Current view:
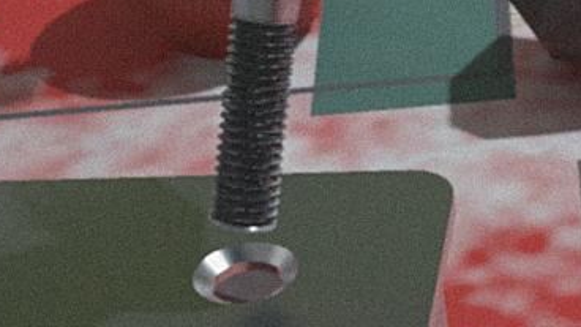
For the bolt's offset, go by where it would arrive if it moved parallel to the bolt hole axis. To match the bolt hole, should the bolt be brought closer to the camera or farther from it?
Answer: Farther
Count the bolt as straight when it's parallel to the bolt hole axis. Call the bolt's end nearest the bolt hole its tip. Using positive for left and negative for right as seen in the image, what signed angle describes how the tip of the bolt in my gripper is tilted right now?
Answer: 15°
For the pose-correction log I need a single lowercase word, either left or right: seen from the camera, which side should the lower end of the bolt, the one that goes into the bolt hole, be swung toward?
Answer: right
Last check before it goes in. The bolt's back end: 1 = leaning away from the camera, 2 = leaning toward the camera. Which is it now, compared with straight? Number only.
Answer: 1
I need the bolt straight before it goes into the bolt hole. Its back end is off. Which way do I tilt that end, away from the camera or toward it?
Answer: Toward the camera.
